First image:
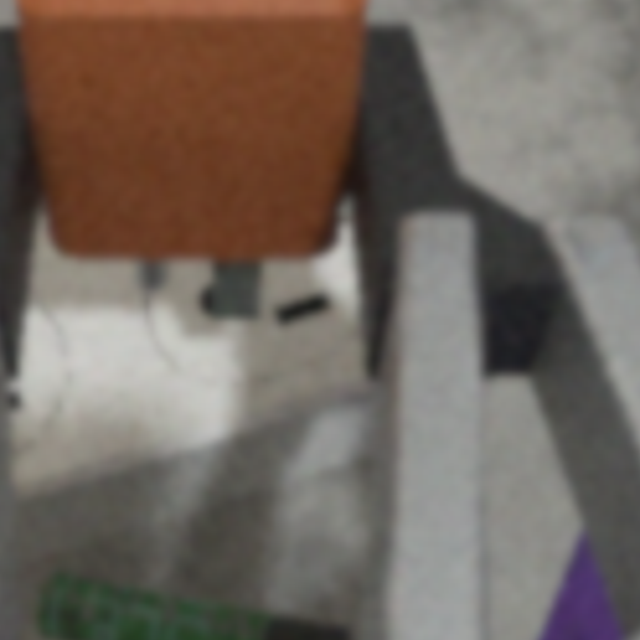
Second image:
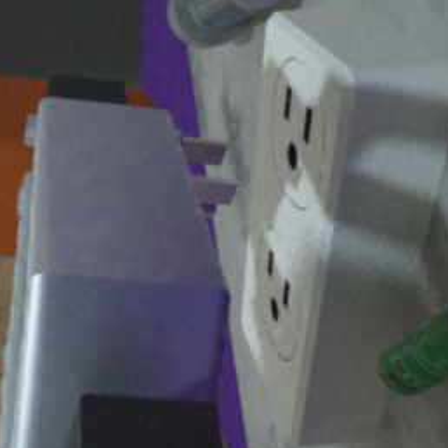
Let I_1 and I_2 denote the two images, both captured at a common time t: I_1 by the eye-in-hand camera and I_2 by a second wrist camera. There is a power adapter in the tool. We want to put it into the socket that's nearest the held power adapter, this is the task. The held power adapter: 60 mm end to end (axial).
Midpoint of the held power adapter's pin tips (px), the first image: [196, 279]
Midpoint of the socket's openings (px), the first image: [257, 286]
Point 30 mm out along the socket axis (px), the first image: [221, 160]
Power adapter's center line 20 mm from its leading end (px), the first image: [194, 179]
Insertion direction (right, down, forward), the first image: [0.20, 0.68, 0.70]
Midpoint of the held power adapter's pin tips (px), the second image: [223, 188]
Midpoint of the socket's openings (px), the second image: [295, 134]
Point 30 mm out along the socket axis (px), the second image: [166, 143]
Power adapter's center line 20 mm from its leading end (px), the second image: [137, 180]
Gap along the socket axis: 19 mm
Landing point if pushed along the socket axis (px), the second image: [304, 182]
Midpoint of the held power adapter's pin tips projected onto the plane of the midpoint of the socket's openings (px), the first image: [220, 349]
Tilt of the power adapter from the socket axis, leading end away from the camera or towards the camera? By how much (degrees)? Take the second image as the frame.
Away, 5°
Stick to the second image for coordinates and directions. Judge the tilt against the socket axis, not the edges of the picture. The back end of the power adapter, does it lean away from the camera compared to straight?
No
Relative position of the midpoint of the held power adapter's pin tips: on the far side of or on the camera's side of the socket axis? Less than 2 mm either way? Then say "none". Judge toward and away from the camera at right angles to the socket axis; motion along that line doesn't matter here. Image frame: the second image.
Camera's side
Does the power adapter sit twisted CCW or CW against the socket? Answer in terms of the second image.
It sits twisted 14° CW.
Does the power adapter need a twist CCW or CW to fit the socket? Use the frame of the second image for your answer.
It needs a 14° twist CCW.
